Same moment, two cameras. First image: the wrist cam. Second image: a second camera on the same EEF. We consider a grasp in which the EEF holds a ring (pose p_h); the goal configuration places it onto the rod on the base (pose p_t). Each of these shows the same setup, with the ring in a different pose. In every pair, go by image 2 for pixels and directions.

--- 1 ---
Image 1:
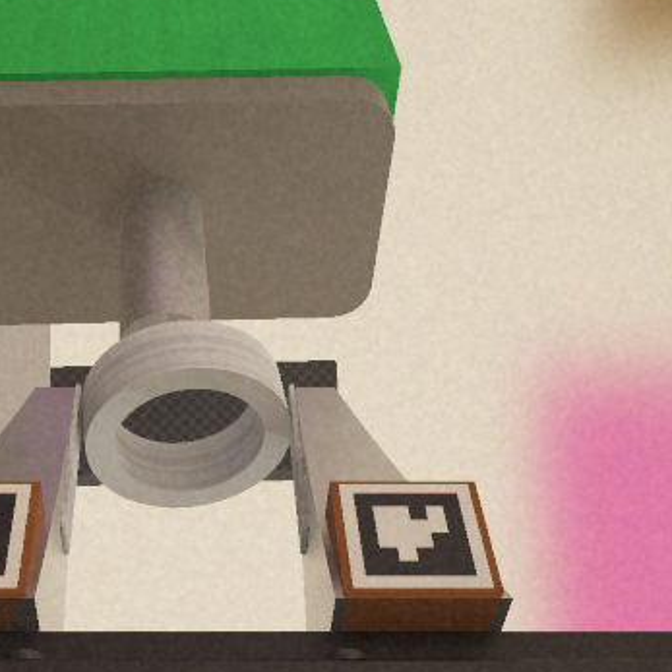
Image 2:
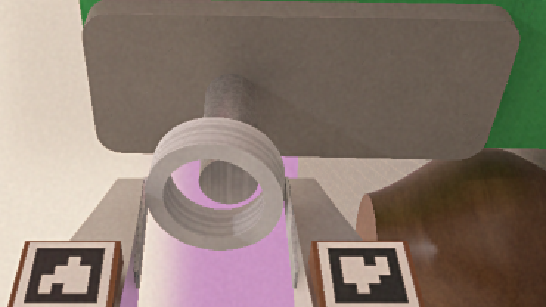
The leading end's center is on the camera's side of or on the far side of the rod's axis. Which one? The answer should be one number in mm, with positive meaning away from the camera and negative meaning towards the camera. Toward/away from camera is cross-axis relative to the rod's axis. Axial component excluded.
-6
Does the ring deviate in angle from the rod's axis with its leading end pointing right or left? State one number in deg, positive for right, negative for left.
4.6
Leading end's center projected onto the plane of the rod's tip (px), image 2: (218, 162)

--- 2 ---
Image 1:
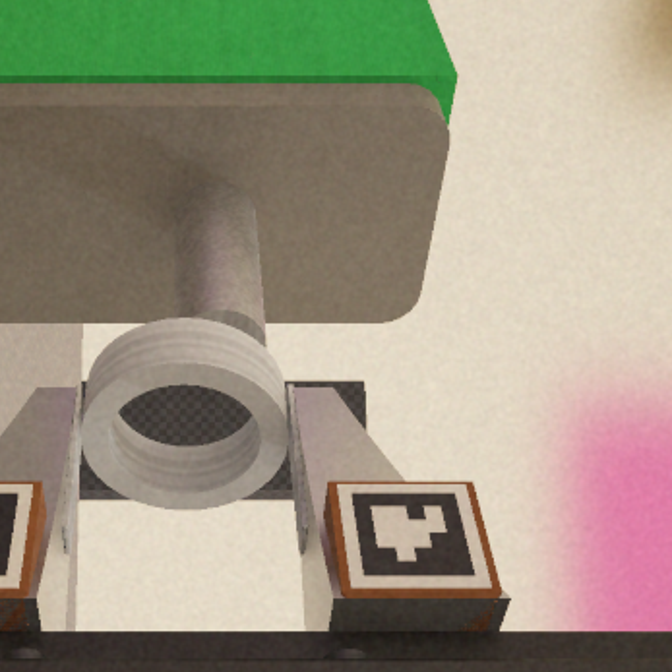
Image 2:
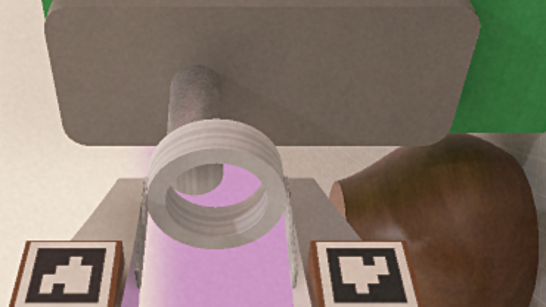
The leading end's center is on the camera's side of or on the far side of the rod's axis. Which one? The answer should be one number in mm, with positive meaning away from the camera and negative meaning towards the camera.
-5
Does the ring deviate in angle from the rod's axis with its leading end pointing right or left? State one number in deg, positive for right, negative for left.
-0.8
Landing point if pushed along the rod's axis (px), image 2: (215, 157)

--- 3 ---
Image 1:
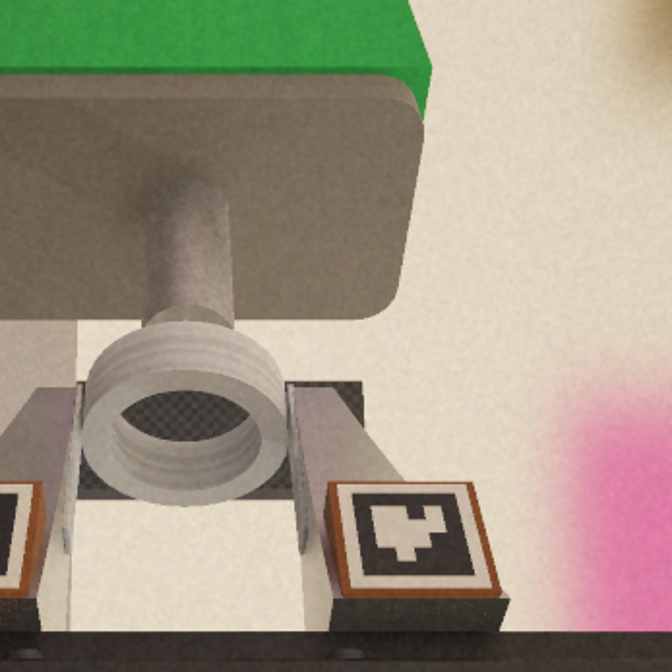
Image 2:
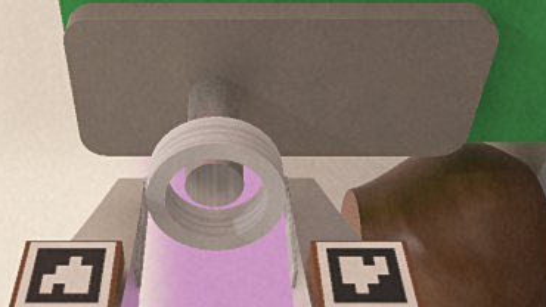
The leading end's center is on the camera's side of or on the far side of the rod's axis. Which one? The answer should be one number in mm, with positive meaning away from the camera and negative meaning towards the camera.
-7
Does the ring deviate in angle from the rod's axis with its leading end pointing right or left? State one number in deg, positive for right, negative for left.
-0.1
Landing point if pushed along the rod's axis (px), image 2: (216, 162)

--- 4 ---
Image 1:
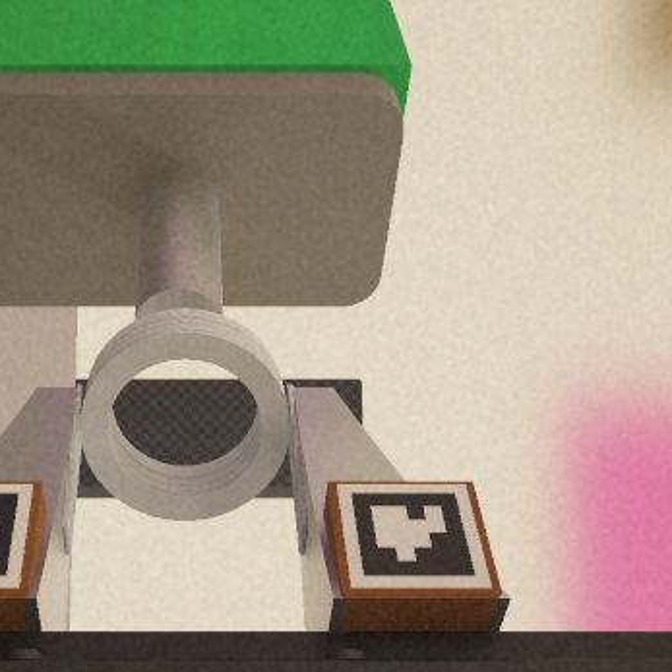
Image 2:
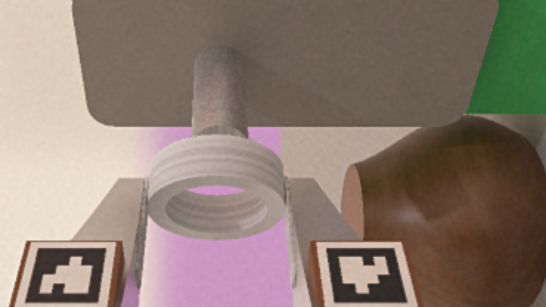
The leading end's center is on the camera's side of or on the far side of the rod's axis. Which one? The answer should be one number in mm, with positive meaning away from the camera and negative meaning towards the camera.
-4
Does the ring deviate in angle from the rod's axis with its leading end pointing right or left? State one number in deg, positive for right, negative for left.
0.3
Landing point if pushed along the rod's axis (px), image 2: (216, 134)

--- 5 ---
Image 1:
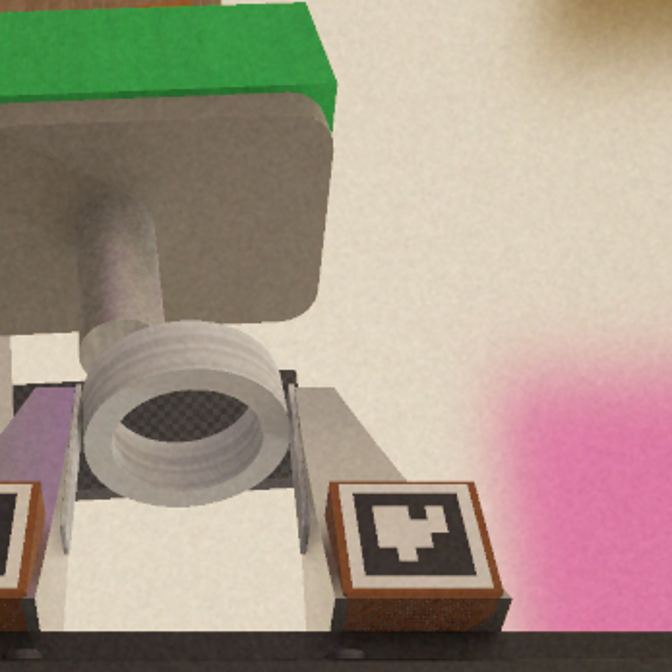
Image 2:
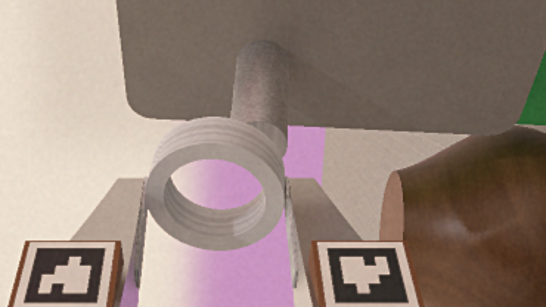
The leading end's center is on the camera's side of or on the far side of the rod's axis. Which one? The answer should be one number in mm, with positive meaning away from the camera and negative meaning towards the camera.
1
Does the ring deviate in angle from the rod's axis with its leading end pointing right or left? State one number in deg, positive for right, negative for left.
0.4
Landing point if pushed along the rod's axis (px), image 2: (221, 144)

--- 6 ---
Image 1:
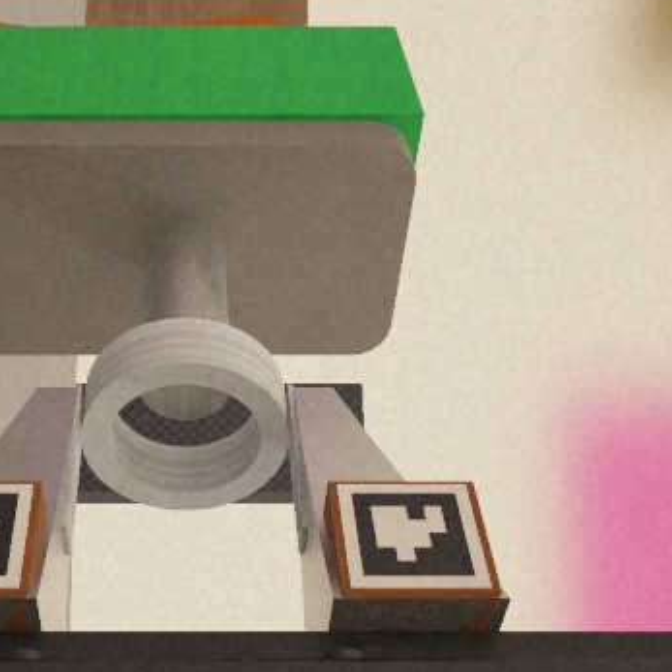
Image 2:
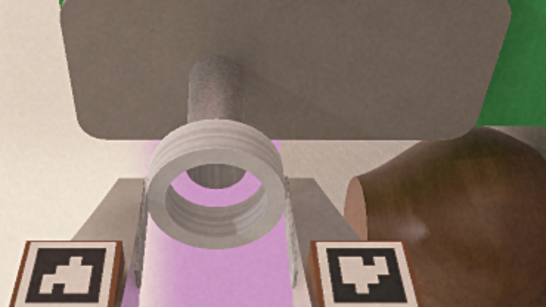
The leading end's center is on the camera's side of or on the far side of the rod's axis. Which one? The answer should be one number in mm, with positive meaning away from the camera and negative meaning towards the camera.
0
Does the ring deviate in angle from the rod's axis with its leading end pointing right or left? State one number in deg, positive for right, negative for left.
0.0
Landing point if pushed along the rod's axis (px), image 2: (216, 166)
